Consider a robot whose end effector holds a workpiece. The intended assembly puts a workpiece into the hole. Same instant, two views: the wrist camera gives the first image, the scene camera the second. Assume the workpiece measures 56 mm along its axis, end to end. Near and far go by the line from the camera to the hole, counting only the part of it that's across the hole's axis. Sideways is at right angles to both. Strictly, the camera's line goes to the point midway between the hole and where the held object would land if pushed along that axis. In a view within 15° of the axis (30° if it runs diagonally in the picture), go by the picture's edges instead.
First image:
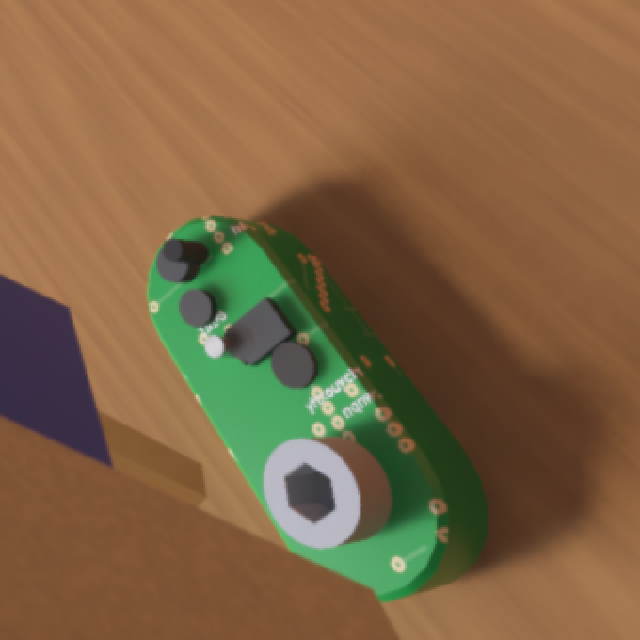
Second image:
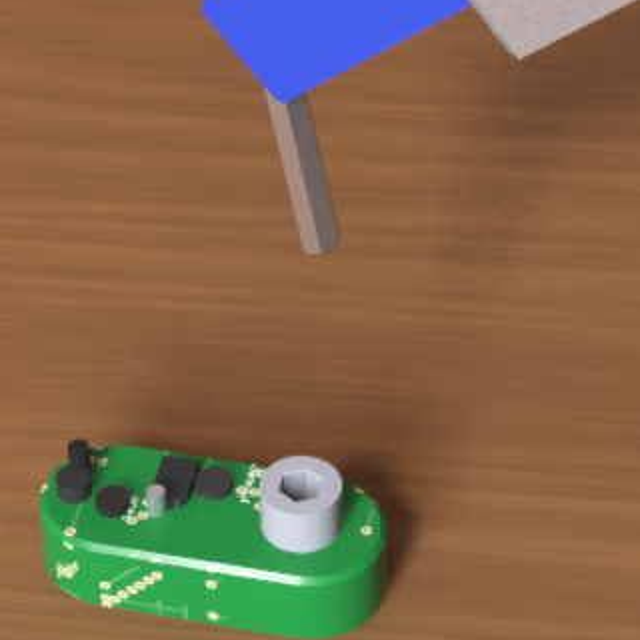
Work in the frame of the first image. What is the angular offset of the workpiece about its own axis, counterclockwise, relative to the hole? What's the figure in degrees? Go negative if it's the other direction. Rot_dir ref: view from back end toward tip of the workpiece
12
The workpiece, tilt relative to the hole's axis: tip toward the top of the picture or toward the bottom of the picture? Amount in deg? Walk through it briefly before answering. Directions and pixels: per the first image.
Tip at (182, 486)
10 mm back along its center line: (123, 458)
If it were straight, that would be at (121, 493)
The difference has a component of 35.0 px toward the top of the picture
At about 11.63 px/mm, that's 35.0 / 11.63 = 3.0 mm
Its back end leans asin(3.0 / 10) = 17° that way, so its tip points toward the bottom of the picture
So: Down, 17°
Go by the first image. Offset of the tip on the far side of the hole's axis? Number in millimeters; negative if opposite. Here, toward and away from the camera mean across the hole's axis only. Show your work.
The first image: tip at (182, 486), hole at (309, 492)
The second image: tip at (322, 246), hole at (300, 485)
Let g be the gap along the axis, d the offset away from the first image's camera, and s the offset downward in the first image
s ≈ -2.1 mm
In the first image it looks 11.7 mm out along the axis: 0.48 g + 0.88 d + 0.01 s = 11.7
In the second image it looks 35.4 mm out along the axis: 0.7 g - 0.58 d - 0.42 s = 35.4
Solving: g = 41.6 mm, d = -9.4 mm
So: -9.4
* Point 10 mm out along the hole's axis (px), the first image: (269, 498)
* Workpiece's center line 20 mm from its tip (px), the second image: (294, 126)
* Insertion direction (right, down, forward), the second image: [0.05, 0.71, 0.71]
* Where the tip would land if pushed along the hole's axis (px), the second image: (324, 444)
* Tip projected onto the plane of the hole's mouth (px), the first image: (375, 465)
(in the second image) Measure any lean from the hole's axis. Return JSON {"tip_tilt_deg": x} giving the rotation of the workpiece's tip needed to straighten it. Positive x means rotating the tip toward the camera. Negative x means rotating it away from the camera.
{"tip_tilt_deg": -14}
